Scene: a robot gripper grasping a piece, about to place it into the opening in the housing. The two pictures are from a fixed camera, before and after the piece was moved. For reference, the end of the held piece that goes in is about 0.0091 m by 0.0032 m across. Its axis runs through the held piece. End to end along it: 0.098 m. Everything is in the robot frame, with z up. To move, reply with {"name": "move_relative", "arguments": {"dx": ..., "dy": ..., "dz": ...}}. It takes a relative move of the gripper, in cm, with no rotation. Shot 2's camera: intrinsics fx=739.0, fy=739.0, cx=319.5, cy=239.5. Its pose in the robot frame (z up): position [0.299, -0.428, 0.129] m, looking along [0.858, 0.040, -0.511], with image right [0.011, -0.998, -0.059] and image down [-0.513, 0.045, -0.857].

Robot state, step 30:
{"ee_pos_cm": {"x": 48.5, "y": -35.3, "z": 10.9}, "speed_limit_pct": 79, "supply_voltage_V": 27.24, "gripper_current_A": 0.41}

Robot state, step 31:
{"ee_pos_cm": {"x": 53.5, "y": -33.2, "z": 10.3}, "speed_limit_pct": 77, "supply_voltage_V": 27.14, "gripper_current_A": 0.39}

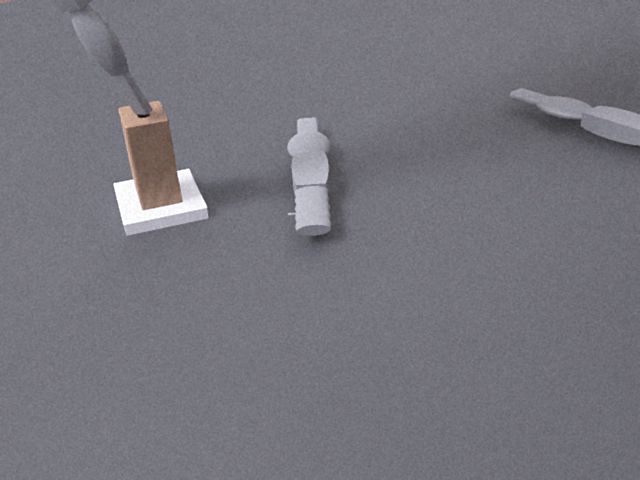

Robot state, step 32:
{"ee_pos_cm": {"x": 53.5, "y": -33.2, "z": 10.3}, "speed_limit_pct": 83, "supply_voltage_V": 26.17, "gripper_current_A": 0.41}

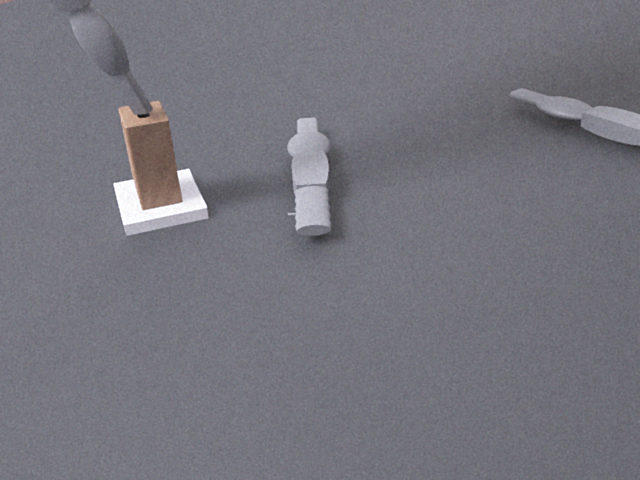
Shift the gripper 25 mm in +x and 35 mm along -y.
{"name": "move_relative", "arguments": {"dx": 2.5, "dy": -3.5, "dz": 0.0}}

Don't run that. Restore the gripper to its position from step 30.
{"name": "move_relative", "arguments": {"dx": -5.0, "dy": -2.1, "dz": 0.6}}
